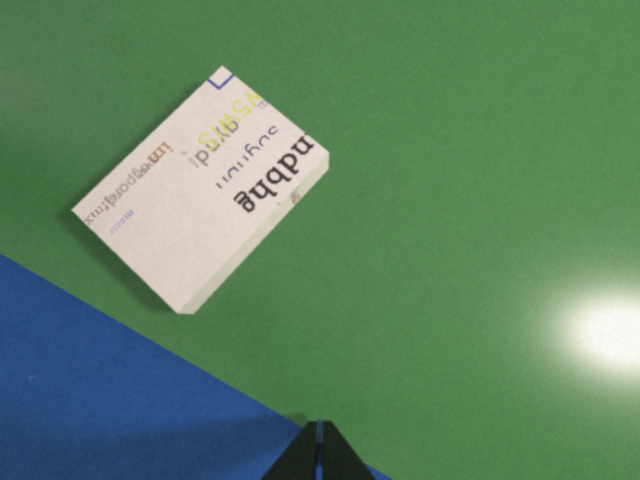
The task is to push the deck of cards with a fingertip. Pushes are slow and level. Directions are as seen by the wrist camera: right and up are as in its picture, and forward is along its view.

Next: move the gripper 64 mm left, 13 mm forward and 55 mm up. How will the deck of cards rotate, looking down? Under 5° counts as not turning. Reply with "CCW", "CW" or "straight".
CW

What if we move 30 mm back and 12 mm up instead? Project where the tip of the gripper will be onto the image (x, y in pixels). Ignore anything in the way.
[320, 440]

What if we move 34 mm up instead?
[320, 333]
